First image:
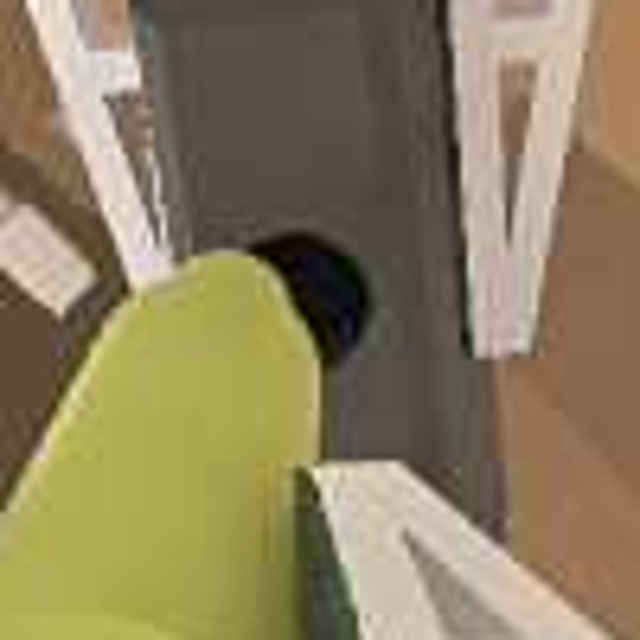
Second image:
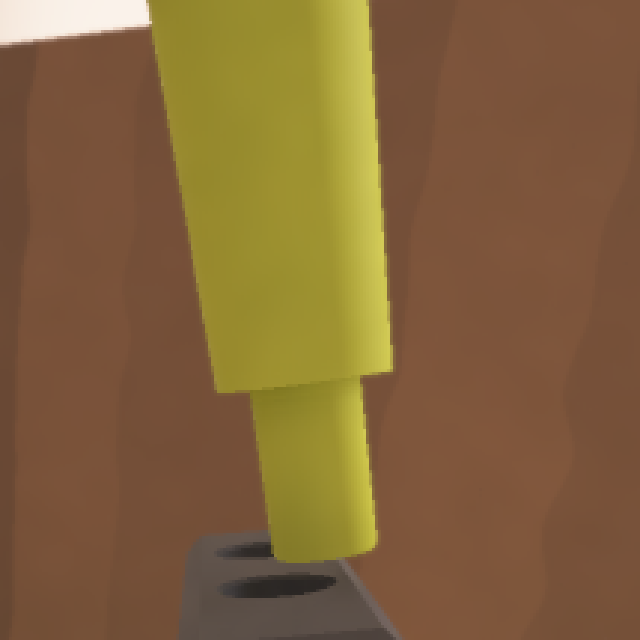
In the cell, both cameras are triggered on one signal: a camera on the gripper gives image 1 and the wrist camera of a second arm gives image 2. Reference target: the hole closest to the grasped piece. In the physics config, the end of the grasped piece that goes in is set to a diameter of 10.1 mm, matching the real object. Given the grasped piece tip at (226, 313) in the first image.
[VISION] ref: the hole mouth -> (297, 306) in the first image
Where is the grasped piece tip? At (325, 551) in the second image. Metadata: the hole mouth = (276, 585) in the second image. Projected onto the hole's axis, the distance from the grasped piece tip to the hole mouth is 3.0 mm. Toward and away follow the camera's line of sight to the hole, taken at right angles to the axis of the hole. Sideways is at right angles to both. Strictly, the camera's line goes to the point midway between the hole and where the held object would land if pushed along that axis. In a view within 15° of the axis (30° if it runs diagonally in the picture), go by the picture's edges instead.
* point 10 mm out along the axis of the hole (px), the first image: (281, 349)
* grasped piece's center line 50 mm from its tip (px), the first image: (145, 589)
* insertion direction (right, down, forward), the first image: [0.14, -0.44, 0.89]
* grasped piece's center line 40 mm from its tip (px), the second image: (264, 56)
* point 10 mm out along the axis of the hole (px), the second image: (267, 479)
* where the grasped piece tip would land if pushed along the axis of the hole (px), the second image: (327, 582)
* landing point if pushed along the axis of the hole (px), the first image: (232, 301)
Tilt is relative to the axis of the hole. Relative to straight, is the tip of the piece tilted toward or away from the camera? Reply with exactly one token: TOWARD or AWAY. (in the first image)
AWAY
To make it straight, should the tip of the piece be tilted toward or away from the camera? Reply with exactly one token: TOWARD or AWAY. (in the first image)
TOWARD
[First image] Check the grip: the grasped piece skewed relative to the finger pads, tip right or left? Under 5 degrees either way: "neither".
right
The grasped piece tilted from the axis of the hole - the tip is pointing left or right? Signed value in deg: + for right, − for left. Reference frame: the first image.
-3
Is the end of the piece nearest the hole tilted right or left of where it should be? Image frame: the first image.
left
